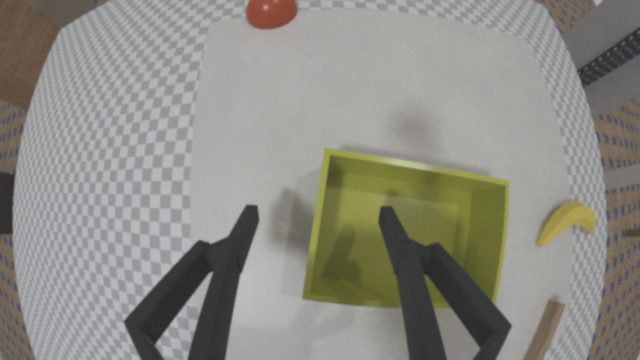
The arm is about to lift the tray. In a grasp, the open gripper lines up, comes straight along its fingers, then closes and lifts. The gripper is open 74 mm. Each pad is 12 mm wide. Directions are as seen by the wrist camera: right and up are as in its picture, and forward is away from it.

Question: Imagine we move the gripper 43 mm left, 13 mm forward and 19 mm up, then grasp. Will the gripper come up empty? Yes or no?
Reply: Yes
